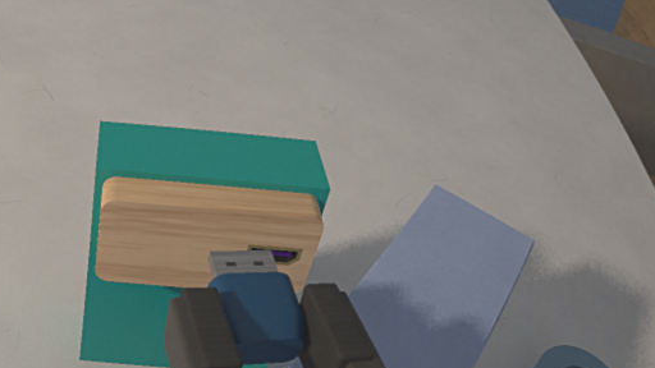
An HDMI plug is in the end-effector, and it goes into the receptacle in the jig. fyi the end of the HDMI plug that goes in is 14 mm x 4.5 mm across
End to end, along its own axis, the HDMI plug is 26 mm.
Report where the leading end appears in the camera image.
(238, 257)
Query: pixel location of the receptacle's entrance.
(273, 255)
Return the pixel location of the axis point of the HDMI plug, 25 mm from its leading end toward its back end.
(265, 346)
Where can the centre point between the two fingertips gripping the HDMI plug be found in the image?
(255, 313)
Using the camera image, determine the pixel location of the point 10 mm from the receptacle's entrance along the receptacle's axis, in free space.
(277, 280)
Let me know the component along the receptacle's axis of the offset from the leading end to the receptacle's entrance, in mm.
38.2 mm
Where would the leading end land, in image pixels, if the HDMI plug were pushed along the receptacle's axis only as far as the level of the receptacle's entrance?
(224, 154)
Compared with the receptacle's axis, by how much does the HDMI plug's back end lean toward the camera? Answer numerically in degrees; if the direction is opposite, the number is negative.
-2.9
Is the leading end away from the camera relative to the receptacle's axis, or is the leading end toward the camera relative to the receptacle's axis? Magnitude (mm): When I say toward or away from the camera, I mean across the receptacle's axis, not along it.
Toward, 38.7 mm
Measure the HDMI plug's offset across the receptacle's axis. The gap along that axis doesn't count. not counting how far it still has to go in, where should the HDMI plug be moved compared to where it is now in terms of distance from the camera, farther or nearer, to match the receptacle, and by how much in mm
farther, 38.7 mm
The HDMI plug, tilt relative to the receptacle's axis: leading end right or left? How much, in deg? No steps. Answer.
Left, 7.8°
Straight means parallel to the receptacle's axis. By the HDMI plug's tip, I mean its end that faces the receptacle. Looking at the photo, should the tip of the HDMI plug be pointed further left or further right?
It should be pointed further right.
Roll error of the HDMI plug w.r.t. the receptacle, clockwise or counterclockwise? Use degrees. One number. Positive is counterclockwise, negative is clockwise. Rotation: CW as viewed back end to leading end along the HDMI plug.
0.0
